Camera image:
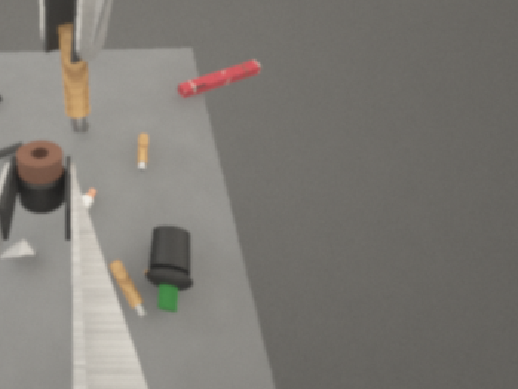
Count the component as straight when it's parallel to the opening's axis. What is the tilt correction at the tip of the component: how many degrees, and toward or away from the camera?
3° away from the camera
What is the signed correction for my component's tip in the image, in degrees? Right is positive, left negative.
-4°
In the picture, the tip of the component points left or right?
right
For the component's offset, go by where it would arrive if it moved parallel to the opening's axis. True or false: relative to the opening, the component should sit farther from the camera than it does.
False
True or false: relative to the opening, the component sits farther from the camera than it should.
True
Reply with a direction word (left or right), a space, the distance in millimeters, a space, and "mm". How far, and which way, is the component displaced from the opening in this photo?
right 20.9 mm
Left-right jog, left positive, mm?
20.9 mm
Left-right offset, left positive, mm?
-20.9 mm
